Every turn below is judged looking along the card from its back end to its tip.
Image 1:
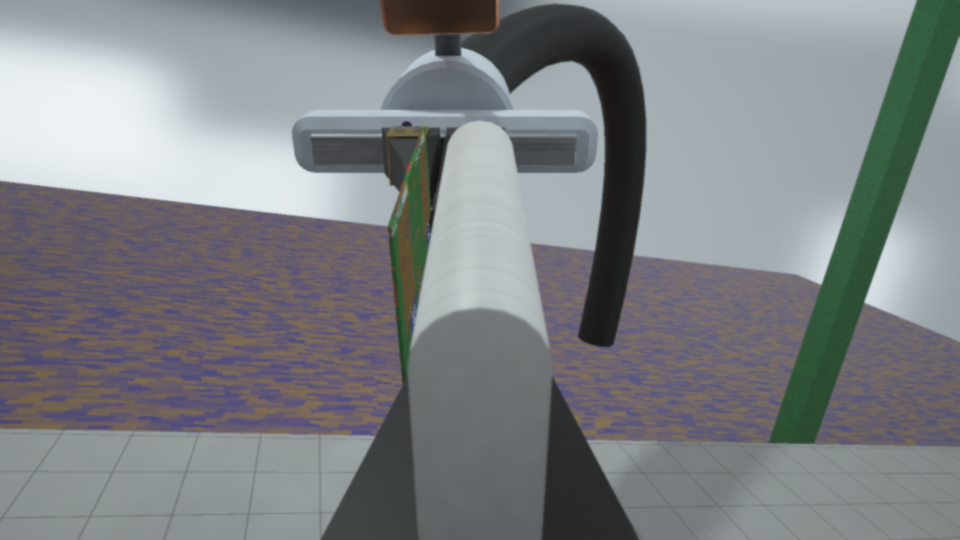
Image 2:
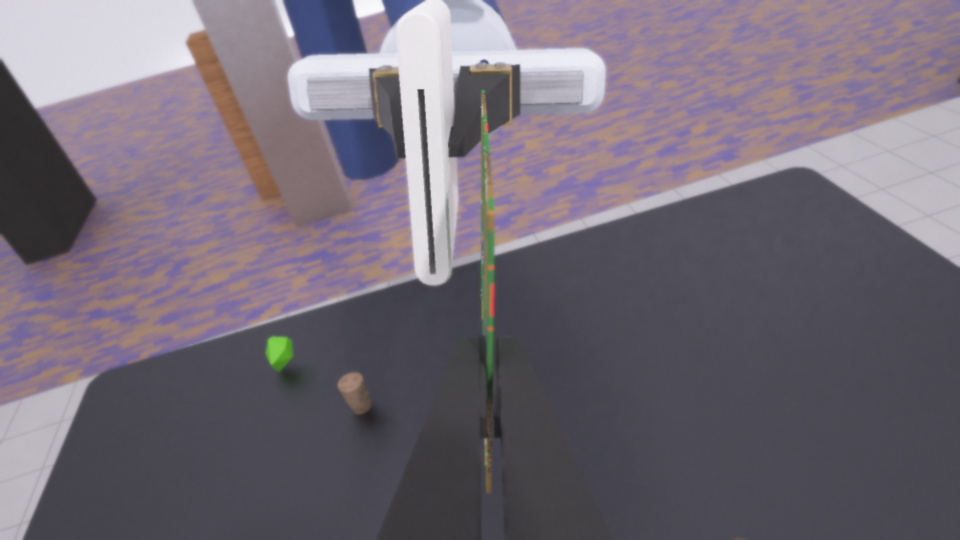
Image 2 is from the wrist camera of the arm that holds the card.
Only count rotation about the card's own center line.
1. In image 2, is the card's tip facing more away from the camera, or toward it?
away
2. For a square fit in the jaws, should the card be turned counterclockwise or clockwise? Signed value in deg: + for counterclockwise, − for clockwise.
1
